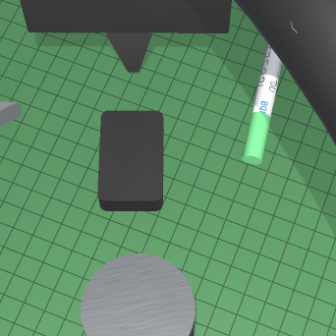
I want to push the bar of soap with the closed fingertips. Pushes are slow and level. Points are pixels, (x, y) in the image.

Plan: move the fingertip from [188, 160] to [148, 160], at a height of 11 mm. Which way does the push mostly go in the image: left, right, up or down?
left

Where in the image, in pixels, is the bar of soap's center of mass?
[131, 160]

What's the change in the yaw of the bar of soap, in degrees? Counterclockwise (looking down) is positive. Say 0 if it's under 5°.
0
